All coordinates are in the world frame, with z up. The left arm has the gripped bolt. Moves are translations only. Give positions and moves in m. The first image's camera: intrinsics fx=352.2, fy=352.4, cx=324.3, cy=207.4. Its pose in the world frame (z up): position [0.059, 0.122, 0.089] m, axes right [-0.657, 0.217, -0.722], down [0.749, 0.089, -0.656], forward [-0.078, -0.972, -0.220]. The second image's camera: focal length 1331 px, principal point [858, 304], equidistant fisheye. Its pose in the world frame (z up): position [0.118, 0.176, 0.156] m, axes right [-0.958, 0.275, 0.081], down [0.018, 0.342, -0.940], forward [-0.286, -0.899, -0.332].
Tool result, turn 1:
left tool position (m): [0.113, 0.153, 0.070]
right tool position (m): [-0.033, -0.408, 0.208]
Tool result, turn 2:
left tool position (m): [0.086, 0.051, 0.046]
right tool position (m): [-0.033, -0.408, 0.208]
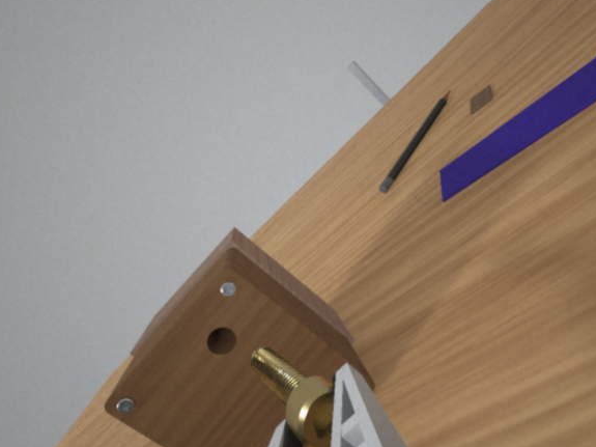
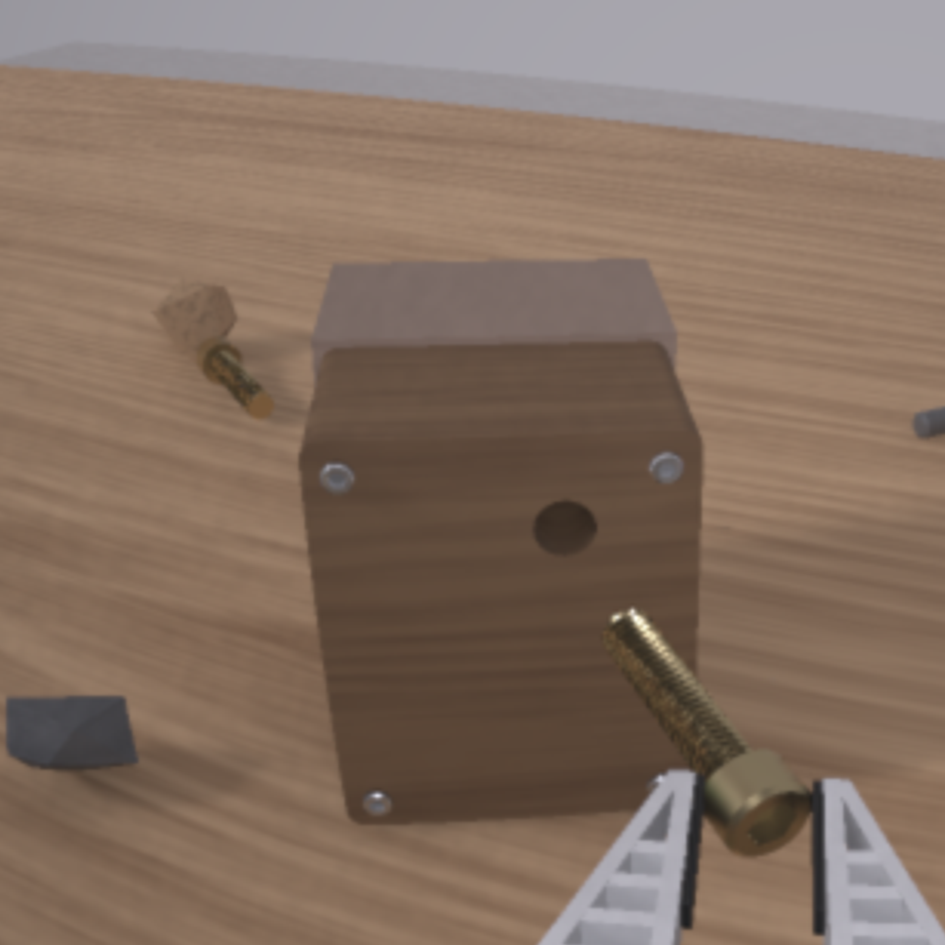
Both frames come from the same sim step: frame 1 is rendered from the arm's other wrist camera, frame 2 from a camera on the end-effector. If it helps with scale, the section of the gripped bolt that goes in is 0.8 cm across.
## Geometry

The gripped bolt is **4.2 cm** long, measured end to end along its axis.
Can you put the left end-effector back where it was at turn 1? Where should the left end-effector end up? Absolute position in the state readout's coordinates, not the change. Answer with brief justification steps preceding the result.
Now at [0.086, 0.051, 0.046]
Move by [0.027, 0.102, 0.024]
x: 0.086 + 0.027 = 0.113
y: 0.051 + 0.102 = 0.153
z: 0.046 + 0.024 = 0.070
So: [0.113, 0.153, 0.070]

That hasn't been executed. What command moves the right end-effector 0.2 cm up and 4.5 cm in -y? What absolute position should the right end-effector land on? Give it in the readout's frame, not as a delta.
[-0.033, -0.453, 0.210]
